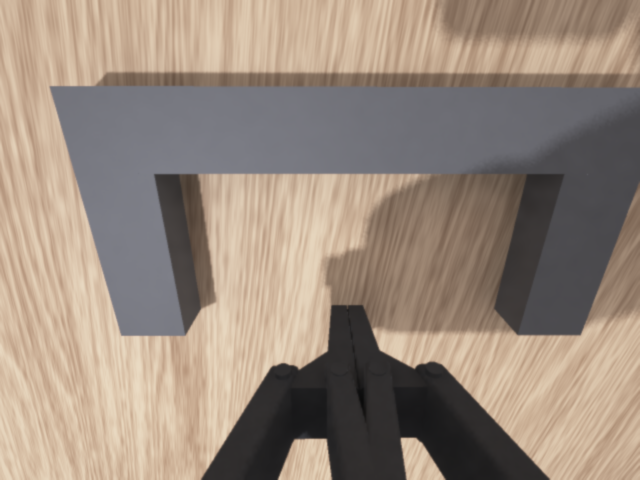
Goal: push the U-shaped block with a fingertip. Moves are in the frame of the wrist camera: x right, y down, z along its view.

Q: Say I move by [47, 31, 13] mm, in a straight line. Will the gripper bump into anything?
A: No.
